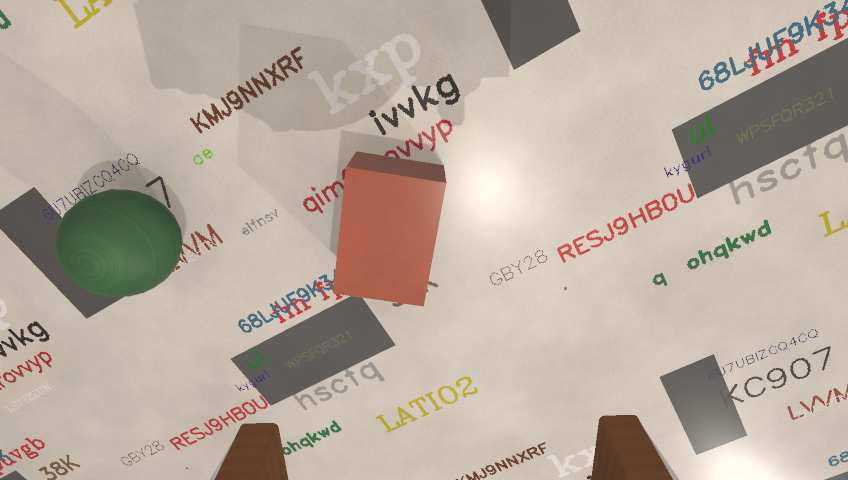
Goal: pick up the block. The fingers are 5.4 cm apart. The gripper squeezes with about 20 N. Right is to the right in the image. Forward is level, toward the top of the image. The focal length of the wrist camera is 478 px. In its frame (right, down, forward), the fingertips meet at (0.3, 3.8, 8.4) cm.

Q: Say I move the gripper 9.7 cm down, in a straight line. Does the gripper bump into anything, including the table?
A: No.
